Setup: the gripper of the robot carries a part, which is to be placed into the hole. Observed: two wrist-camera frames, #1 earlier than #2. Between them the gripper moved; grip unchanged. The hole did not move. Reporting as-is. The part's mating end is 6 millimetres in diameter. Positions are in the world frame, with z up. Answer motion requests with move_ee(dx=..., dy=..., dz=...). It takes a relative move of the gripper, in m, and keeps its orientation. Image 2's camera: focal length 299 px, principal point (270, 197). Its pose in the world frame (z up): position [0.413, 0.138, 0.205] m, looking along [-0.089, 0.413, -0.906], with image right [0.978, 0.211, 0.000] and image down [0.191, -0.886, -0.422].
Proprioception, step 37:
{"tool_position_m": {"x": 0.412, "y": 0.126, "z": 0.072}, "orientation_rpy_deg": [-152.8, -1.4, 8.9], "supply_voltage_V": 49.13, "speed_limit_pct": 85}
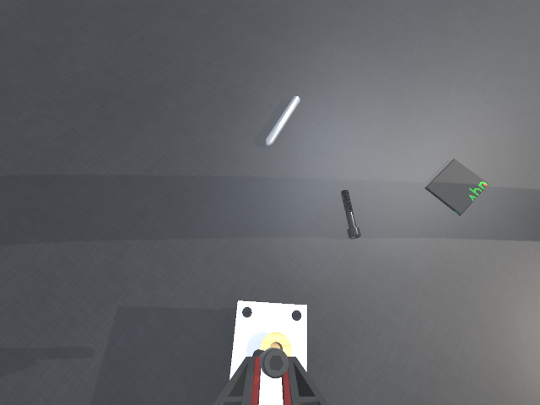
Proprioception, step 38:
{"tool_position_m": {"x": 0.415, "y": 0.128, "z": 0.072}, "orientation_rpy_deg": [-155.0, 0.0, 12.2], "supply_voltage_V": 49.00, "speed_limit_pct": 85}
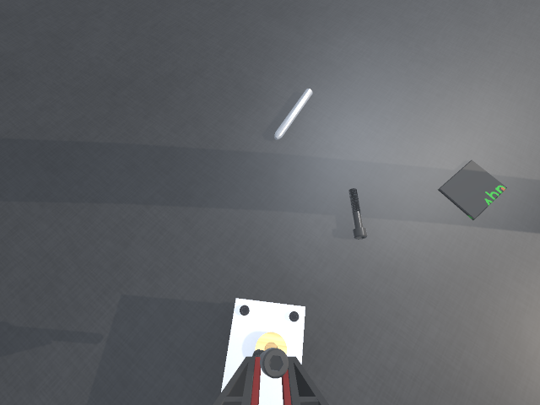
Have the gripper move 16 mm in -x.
move_ee(dx=-0.016, dy=0.000, dz=0.000)

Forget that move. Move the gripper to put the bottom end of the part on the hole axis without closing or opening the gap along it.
move_ee(dx=0.005, dy=0.004, dz=0.000)
